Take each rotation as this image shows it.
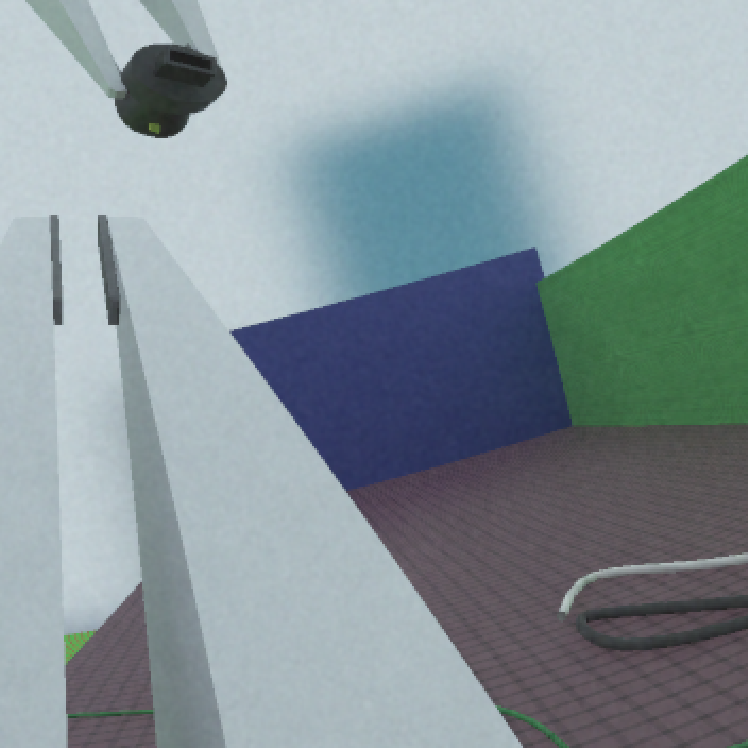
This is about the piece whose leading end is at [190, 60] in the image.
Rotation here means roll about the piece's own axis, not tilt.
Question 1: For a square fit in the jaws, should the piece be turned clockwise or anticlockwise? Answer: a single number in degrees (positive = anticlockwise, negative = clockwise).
18.4
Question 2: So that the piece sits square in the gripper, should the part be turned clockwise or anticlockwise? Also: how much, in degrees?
Anticlockwise, 18.4°
